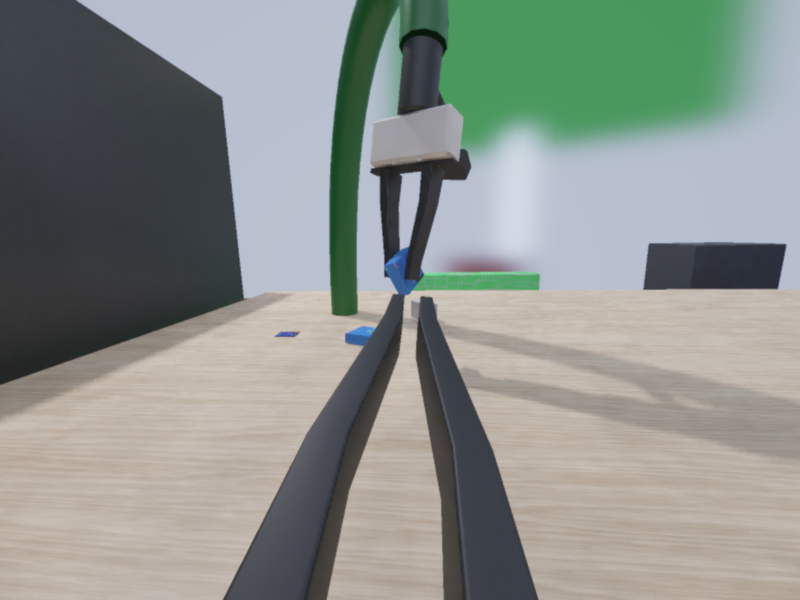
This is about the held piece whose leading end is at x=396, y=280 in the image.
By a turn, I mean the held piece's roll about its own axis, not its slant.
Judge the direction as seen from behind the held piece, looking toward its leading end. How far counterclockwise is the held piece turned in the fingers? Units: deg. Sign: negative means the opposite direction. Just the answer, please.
-15.5
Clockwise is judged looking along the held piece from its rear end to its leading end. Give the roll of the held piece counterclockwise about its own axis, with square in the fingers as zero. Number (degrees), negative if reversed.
-15.5
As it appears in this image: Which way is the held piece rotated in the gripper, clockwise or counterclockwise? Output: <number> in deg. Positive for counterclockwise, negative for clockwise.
15.5
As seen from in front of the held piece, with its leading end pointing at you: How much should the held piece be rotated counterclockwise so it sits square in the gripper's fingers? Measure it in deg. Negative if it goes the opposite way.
-15.5
